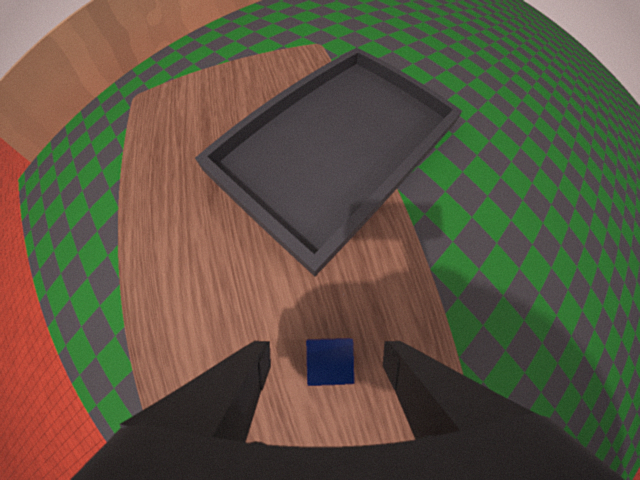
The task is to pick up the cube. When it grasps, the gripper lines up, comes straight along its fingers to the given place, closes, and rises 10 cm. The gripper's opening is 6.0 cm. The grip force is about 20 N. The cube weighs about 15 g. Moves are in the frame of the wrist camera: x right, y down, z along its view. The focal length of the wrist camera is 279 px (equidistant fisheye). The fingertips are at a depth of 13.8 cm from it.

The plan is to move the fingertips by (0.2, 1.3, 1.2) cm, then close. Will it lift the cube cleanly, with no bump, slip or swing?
Yes.

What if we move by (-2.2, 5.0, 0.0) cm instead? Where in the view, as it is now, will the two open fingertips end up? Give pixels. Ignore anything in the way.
(239, 423) and (339, 428)
